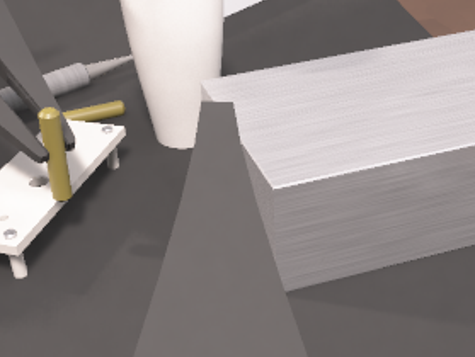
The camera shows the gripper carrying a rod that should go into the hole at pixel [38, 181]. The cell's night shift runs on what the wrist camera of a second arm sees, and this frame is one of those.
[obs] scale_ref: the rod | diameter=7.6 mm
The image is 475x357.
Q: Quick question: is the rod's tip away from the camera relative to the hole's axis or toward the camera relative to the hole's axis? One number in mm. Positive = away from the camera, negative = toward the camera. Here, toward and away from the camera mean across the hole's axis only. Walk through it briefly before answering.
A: Bottom at [62, 198], hole at [38, 181]
Gap along the axis ≈ 1.7 mm
Pushed straight in, it lands at [63, 202]
Its miss has a component of 25.3 px toward the camera
Scale that way ≈ 1.32 px/mm
Offset = 25.3 / 1.32 = 19.2 mm
Answer: -19.2
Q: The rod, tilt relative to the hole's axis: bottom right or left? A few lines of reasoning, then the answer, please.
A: Bottom at [62, 198]
30 mm back along its center line: [51, 127]
If it were straight, that would be at [47, 128]
The difference has a component of 3.4 px right
At about 2.84 px/mm, that's 3.4 / 2.84 = 1.2 mm
Its rear end leans asin(1.2 / 30) = 2° that way, so its bottom points left
Answer: Left
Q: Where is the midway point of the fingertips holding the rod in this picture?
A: [58, 152]
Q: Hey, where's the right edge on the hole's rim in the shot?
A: [48, 179]
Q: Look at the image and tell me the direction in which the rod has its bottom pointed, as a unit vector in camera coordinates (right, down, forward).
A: [0.01, 0.81, 0.58]
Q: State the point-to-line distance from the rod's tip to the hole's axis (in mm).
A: 20.6 mm
